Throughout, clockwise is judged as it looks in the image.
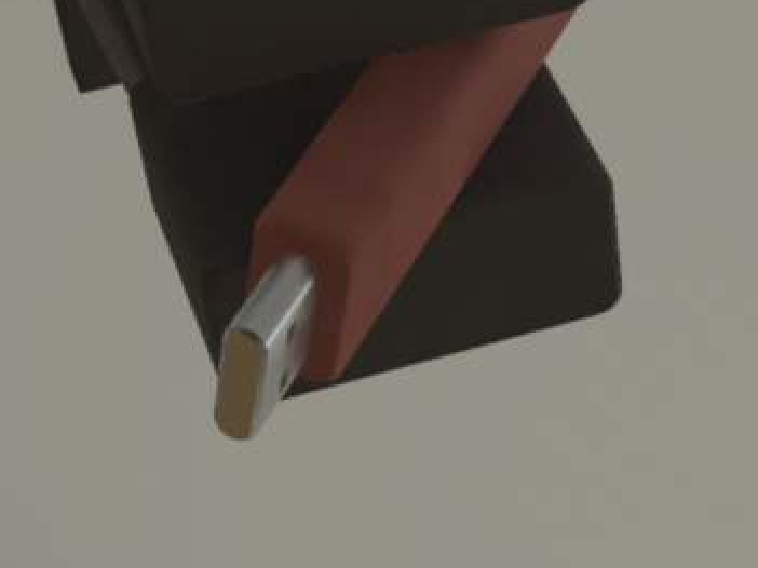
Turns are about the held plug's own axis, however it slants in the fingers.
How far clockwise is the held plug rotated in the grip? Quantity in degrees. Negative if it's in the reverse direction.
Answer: 15
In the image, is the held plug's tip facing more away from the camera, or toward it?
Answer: toward
